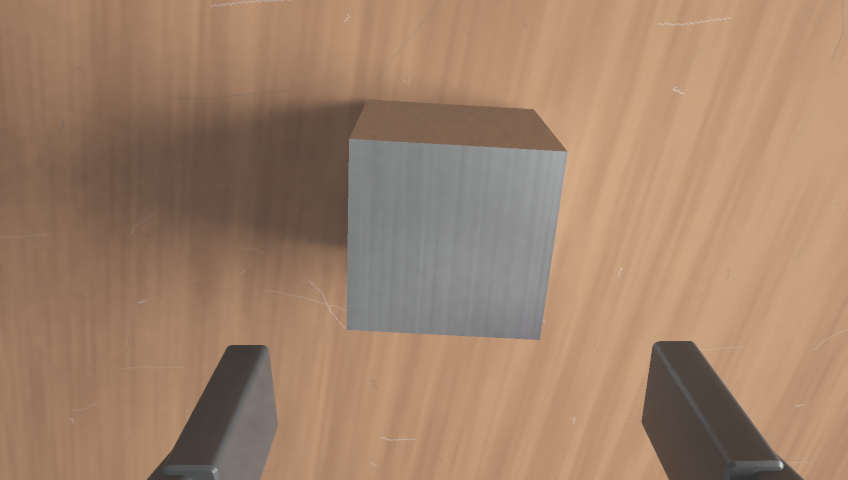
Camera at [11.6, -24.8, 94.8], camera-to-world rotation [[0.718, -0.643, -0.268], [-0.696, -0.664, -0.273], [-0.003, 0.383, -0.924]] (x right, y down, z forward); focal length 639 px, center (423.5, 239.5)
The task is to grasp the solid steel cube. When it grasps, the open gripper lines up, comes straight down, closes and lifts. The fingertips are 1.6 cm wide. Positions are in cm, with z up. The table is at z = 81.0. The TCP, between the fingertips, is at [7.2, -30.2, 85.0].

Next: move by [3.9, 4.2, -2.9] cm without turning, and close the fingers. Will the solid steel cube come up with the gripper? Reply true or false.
false
